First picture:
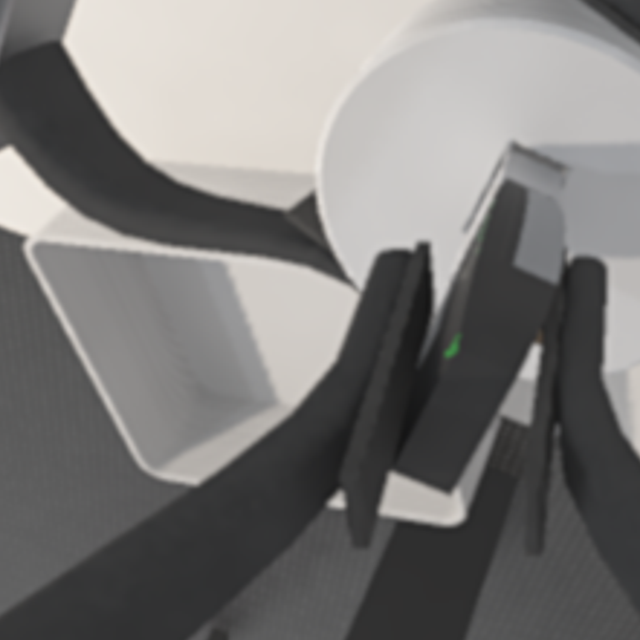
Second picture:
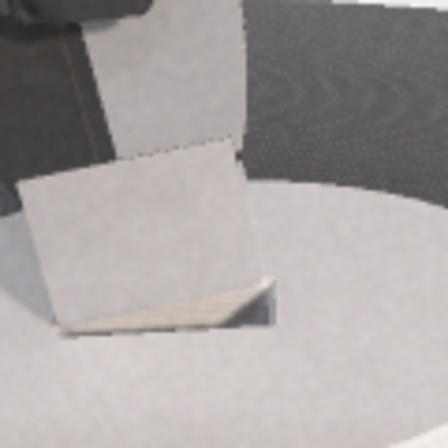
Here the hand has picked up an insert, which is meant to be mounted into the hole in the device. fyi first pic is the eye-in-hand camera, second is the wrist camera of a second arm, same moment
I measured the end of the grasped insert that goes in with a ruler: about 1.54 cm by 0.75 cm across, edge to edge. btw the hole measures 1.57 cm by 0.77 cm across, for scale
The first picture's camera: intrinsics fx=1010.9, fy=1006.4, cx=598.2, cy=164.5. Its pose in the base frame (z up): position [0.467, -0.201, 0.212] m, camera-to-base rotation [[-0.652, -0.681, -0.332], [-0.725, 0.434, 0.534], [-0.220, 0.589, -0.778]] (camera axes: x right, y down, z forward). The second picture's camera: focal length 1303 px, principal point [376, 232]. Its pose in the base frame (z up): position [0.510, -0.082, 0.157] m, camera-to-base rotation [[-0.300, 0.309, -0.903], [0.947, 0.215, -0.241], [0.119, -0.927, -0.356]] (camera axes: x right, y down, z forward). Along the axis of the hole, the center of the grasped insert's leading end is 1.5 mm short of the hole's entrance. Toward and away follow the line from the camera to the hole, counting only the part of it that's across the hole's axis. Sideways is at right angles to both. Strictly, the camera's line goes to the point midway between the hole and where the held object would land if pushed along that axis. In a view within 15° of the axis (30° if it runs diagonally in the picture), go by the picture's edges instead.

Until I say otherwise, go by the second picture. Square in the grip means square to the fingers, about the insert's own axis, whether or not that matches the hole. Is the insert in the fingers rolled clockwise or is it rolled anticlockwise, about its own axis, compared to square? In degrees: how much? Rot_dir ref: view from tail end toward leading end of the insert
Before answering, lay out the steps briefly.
Across its leading end, its midline runs from [70, 309] to [259, 269]
Square in the fingers, that would run from [74, 322] to [249, 257]
So it's rolled about 25° clockwise
Answer: 25° clockwise
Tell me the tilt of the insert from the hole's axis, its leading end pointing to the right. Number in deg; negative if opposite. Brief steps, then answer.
Leading end at [165, 289]
20 mm back along its center line: [98, 33]
If it were straight, that would be at [143, 30]
The difference has a component of 45.5 px to the left
At about 14.32 px/mm, that's 45.5 / 14.32 = 3.2 mm
Its tail end leans asin(3.2 / 20) = 9° that way, so its leading end points to the right
Answer: 9
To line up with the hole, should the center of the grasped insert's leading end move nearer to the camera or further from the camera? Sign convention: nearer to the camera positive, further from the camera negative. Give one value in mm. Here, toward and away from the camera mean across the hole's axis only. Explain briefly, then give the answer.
The second picture: leading end at [165, 289], hole at [165, 307]
The first picture: leading end at [512, 208], hole at [515, 201]
Let g be the gap along the axis, d the offset away from the second picture's camera, and s the offset to the right in the second picture
s ≈ 0.1 mm
In the second picture it looks 1.4 mm out along the axis: 0.91 g + 0.41 d = 1.4
In the first picture it looks -0.1 mm across the axis (right is positive): 1.0 d + 0.01 s = -0.1
Solving: g = 1.6 mm, d = -0.1 mm
Answer: -0.1
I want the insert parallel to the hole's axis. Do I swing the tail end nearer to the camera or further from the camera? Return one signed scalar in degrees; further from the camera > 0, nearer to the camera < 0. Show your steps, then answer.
If it were straight, the insert would be seen about 67° from end-on
It's seen about 71° from end-on
Its tail end leans 71 - 67 = 4° further from the camera, so its leading end points nearer to the camera
Answer: -4
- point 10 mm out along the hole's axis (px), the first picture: [497, 244]
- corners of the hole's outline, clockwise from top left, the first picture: [512, 143], [567, 170], [518, 256], [466, 230]
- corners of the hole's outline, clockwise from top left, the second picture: [68, 292], [266, 281], [268, 322], [55, 334]
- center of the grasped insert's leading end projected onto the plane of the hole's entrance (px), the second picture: [166, 307]
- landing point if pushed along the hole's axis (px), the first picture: [514, 201]
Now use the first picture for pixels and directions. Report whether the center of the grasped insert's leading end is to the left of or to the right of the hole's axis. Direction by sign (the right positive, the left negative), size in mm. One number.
-0.1
